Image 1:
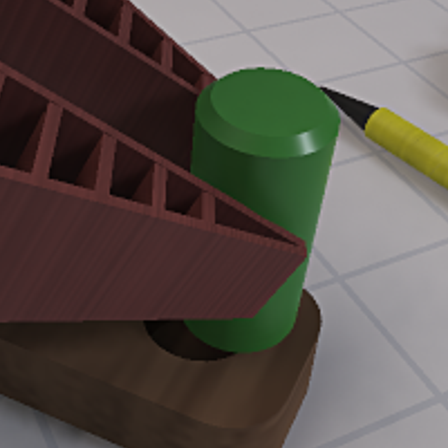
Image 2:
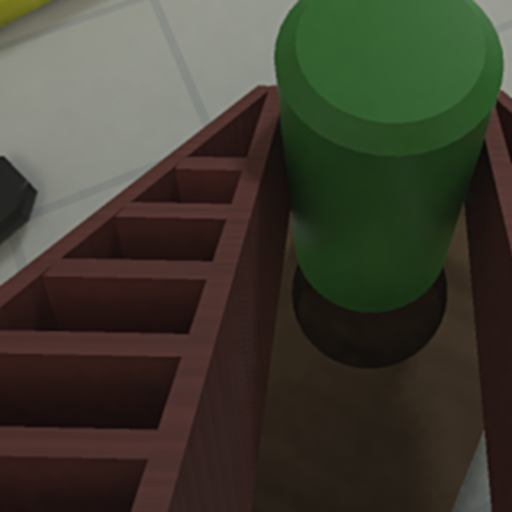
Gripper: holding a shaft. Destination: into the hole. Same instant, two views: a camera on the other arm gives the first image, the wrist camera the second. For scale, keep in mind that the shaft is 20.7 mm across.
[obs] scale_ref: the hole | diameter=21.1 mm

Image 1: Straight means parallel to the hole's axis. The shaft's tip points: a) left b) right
a
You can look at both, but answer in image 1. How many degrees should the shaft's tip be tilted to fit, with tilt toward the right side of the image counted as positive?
2°
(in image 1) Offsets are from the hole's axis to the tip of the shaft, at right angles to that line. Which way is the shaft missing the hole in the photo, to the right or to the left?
It's missing it to the right.
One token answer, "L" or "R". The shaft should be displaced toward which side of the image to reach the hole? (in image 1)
L
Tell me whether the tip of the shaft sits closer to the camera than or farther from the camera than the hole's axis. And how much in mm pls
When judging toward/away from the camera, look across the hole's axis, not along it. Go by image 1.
farther, 1 mm
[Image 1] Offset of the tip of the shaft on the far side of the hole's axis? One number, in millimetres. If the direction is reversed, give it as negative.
+1
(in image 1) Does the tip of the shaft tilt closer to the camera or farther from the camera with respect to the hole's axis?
farther
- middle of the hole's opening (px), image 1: [201, 315]
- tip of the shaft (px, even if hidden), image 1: [236, 313]
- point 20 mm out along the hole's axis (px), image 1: [207, 232]
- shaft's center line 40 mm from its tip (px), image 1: [264, 134]
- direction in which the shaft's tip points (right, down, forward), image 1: [-0.07, 0.72, 0.69]
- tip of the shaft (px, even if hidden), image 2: [370, 243]
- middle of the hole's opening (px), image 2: [369, 289]
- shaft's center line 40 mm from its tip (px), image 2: [387, 80]
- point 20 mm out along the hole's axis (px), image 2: [369, 234]
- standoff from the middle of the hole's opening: 1 mm
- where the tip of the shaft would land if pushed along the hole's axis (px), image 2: [370, 245]
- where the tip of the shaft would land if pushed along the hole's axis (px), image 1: [236, 316]
